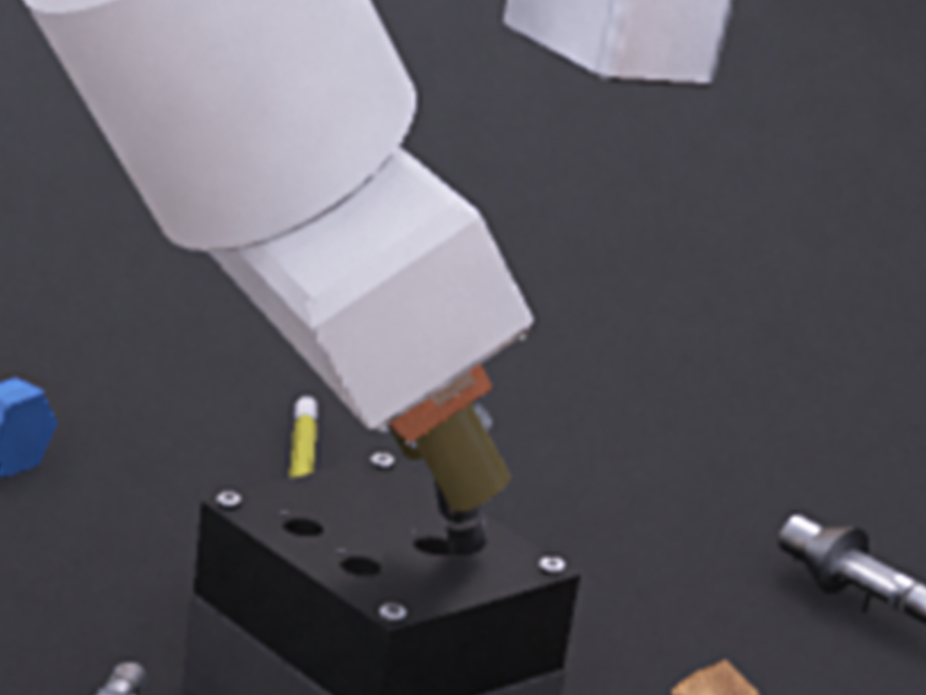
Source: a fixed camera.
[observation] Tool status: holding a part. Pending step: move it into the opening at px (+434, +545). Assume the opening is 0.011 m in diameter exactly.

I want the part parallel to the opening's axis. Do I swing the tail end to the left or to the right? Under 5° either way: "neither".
Right
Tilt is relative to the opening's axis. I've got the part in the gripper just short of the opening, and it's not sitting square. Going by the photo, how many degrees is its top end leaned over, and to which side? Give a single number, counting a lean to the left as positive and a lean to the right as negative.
15.3°
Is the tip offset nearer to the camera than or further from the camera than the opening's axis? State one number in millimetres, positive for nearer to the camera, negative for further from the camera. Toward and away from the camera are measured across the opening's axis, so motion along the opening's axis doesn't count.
+4
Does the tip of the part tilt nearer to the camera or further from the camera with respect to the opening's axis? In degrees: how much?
Further, 6.9°
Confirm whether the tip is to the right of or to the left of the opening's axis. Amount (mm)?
Right, 9 mm
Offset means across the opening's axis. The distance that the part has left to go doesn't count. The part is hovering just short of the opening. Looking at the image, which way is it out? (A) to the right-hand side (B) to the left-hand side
A
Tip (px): [467, 546]
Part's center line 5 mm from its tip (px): [464, 530]
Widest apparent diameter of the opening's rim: 41 px
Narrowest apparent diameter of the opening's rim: 18 px
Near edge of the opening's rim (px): [433, 554]
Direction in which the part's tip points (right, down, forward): [0.24, 0.80, 0.55]
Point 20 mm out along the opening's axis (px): [444, 478]
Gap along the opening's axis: 3 mm
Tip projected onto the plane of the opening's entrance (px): [466, 556]
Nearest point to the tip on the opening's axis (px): [436, 535]
